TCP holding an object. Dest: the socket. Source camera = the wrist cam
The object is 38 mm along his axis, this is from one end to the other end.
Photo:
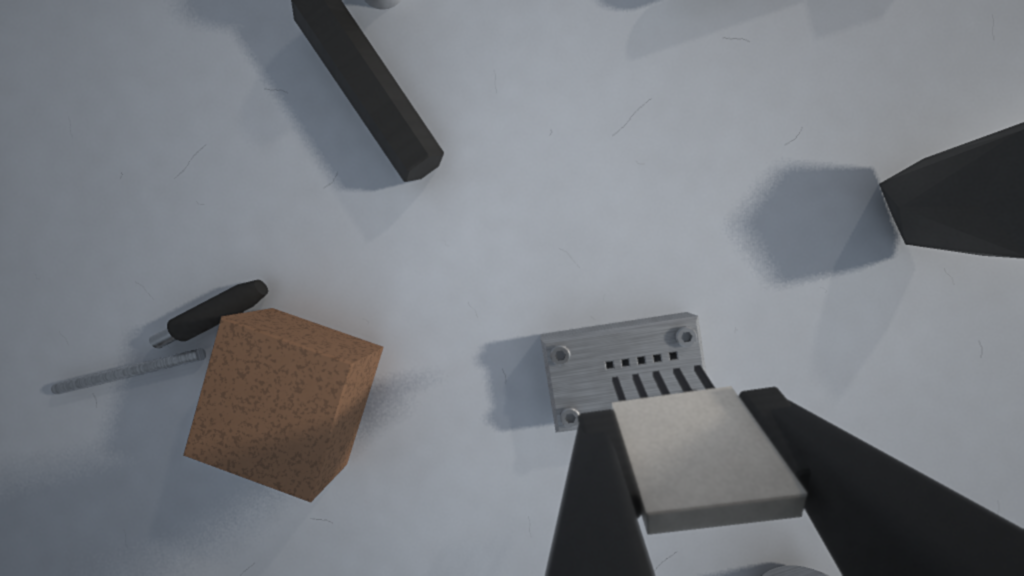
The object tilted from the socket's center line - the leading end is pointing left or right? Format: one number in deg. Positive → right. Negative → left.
-4
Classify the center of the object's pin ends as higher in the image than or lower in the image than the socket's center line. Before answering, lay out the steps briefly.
Leading end at [655, 373], socket at [641, 360]
Gap along the axis ≈ 29.8 mm
Pushed straight in, it lands at [630, 348]
Its miss has a component of 11.7 px toward the top of the picture
Scale that way ≈ 3.08 px/mm
Offset = 11.7 / 3.08 = 3.8 mm
Answer: higher
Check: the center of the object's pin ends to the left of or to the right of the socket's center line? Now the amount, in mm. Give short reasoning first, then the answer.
Leading end at [655, 373], socket at [641, 360]
Gap along the axis ≈ 29.8 mm
Pushed straight in, it lands at [630, 348]
Its miss has a component of 11.5 px left
Scale that way ≈ 3.17 px/mm
Offset = 11.5 / 3.17 = 3.6 mm
Answer: left, 3.6 mm
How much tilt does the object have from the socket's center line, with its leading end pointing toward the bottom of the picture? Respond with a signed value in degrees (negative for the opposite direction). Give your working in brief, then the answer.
Leading end at [655, 373]
30 mm back along its center line: [706, 476]
If it were straight, that would be at [701, 417]
The difference has a component of 65.0 px toward the bottom of the picture
At about 5.33 px/mm, that's 65.0 / 5.33 = 12.2 mm
Its tail end leans asin(12.2 / 30) = 24° that way, so its leading end points toward the top of the picture
Answer: -24
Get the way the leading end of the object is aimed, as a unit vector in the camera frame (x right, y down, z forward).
[-0.01, -0.46, 0.89]
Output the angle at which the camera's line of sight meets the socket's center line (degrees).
19 degrees
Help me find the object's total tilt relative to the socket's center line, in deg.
24 degrees
